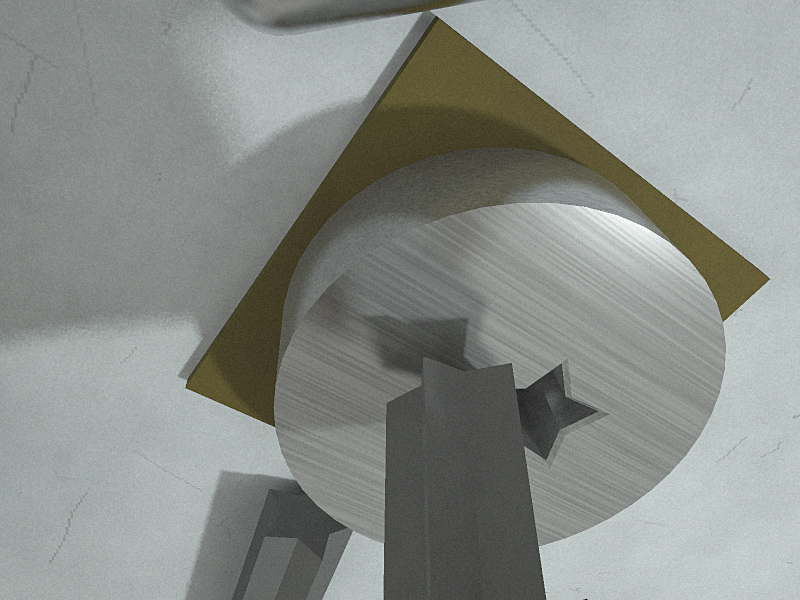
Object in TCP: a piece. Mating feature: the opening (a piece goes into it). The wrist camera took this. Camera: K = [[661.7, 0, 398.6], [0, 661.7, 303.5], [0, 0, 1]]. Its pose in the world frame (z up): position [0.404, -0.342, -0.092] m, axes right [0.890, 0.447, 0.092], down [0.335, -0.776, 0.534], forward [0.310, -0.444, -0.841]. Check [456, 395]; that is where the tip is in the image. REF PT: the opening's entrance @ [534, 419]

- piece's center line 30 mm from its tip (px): [468, 563]
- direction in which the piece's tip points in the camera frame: [0.00, -0.73, 0.68]
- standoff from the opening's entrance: 6.8 mm

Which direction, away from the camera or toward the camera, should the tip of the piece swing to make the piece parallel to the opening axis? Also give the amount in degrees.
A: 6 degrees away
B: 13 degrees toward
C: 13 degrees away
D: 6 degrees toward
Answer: C

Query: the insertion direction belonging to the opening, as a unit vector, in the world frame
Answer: [0.00, 0.00, -1.00]

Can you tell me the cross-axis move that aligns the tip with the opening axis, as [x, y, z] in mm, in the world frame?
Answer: [21.6, -4.0, 0.0]

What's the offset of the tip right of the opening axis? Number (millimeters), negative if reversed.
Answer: -12.5

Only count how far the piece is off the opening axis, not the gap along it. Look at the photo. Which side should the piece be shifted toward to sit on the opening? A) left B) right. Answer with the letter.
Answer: B

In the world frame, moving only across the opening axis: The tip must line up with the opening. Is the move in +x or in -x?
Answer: +x

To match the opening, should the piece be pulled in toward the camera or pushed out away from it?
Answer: Pushed out

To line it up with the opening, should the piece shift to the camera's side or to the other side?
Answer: the other side

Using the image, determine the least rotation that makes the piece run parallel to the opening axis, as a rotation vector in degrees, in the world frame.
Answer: [-16, -2, 0]

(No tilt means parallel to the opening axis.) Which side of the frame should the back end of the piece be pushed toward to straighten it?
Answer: Right

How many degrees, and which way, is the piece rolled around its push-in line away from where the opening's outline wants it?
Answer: 24° clockwise.
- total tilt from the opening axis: 16 degrees
